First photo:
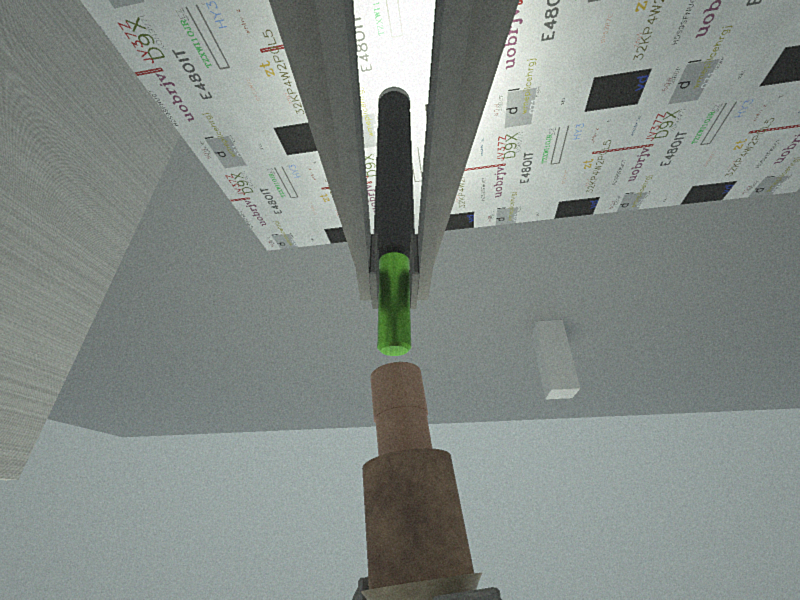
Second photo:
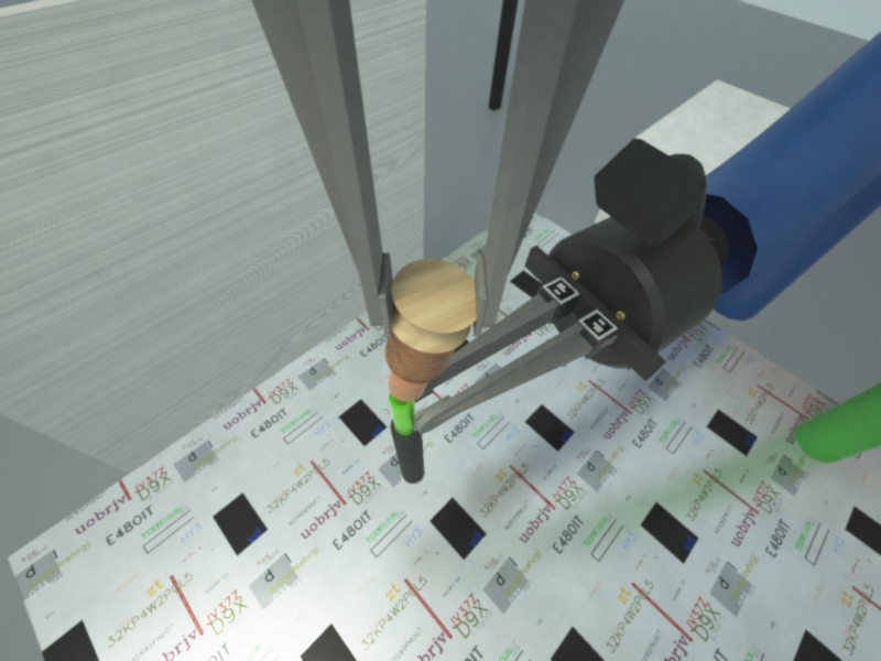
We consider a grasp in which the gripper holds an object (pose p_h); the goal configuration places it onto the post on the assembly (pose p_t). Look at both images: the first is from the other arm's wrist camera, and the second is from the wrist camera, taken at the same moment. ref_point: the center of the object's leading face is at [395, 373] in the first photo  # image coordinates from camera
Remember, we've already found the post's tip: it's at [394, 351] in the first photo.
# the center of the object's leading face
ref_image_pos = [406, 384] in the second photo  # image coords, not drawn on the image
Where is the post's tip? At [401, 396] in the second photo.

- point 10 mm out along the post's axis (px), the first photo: [394, 382]
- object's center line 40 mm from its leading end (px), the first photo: [415, 533]
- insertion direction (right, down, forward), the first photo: [-0.01, -0.87, 0.49]
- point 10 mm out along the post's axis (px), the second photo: [399, 385]
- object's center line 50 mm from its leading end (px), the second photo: [430, 313]
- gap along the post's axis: 0.0082 m
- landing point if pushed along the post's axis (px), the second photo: [407, 393]
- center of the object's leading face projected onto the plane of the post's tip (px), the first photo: [395, 347]

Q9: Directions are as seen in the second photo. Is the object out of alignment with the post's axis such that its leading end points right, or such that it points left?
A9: left

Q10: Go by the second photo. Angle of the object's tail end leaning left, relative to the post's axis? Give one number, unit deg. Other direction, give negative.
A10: -11

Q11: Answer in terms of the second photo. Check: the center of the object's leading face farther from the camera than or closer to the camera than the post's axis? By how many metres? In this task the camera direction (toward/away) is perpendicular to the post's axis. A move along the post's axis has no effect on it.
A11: farther, 0.0008 m

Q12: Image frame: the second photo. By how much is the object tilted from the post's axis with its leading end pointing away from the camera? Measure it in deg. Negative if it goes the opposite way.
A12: 2

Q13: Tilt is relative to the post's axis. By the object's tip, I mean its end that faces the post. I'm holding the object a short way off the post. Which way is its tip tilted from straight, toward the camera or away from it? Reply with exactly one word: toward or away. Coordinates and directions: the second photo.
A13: away

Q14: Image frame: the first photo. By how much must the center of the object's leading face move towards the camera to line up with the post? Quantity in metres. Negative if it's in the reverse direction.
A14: -0.0029

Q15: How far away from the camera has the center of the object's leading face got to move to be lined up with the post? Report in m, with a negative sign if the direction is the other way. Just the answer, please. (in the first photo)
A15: 0.0029
